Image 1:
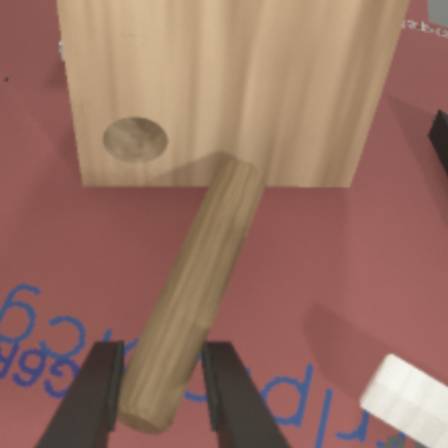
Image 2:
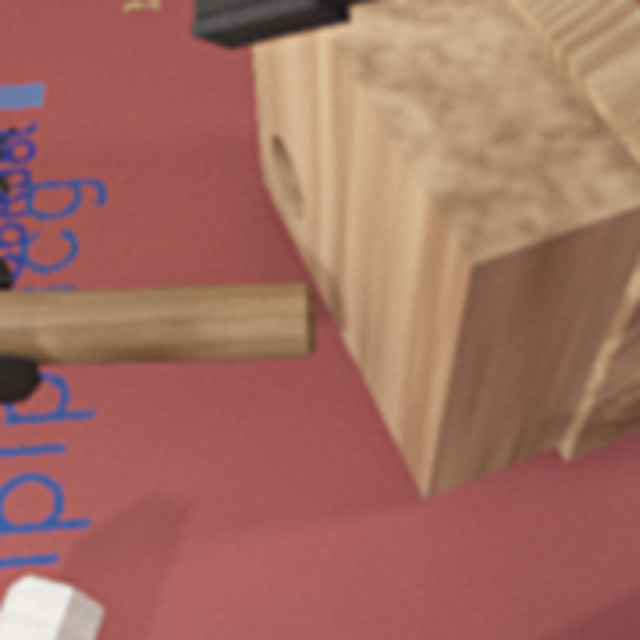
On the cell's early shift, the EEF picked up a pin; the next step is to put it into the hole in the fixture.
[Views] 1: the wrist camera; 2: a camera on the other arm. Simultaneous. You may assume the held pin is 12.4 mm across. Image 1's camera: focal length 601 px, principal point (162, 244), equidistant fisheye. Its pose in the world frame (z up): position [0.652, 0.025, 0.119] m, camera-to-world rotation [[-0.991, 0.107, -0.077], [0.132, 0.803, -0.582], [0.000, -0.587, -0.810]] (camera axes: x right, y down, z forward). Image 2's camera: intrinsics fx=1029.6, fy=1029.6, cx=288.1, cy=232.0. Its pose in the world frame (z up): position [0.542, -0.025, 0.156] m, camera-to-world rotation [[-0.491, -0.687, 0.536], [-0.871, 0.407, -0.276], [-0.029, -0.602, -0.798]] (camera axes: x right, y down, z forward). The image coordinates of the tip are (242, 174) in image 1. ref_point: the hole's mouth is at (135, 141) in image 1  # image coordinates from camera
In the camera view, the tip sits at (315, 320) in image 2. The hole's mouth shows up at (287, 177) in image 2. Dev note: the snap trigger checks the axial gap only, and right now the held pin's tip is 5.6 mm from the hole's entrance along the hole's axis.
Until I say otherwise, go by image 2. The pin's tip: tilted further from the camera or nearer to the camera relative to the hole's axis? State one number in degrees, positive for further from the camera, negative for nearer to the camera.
-13
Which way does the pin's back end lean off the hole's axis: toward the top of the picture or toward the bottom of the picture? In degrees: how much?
17° up
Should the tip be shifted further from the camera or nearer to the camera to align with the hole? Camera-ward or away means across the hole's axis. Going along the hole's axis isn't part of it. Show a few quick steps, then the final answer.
Image 2: tip at (315, 320), hole at (287, 177)
Image 1: tip at (242, 174), hole at (135, 141)
Let g be the gap along the axis, d the offset away from image 2's camera, and s the offset downward in image 2
s ≈ 24.5 mm
In image 2 it looks 2.9 mm out along the axis: 0.98 g + 0.22 d - 0.02 s = 2.9
In image 1 it looks 26.2 mm across the axis (right is positive): -0.51 d + 0.86 s = 26.2
Solving: g = 5.7 mm, d = -10.1 mm
=> further
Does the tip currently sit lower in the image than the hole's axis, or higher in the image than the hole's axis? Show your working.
Tip at (315, 320), hole at (287, 177)
Gap along the axis ≈ 5.6 mm
Pushed straight in, it lands at (346, 309)
Its miss has a component of 144.0 px toward the bottom of the picture
Scale that way ≈ 5.88 px/mm
Offset = 144.0 / 5.88 = 24.5 mm
=> lower
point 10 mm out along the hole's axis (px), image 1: (133, 171)
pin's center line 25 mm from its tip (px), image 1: (209, 253)
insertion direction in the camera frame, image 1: [0.00, -0.81, 0.59]
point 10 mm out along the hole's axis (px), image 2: (234, 194)
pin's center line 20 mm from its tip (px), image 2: (194, 323)
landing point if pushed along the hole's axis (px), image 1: (240, 157)
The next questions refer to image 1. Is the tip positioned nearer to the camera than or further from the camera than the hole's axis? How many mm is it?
7.1 mm further
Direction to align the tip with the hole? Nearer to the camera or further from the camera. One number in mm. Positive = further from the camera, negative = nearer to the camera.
-7.1
